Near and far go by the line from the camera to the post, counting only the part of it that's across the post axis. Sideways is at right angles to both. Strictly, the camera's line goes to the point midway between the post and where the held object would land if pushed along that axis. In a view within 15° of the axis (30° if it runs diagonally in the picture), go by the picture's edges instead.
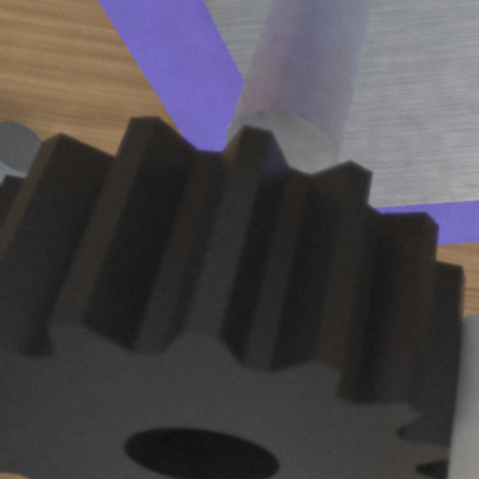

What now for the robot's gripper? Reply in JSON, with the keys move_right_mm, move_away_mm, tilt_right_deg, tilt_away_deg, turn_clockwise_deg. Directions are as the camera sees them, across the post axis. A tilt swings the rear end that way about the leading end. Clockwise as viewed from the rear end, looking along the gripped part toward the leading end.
{"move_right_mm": 0.1, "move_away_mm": 0.1, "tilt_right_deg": -1, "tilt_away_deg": -2, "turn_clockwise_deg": 0}
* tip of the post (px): [283, 153]
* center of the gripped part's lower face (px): [248, 279]
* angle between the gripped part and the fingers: 2 degrees
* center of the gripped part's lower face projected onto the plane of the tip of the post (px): [283, 152]
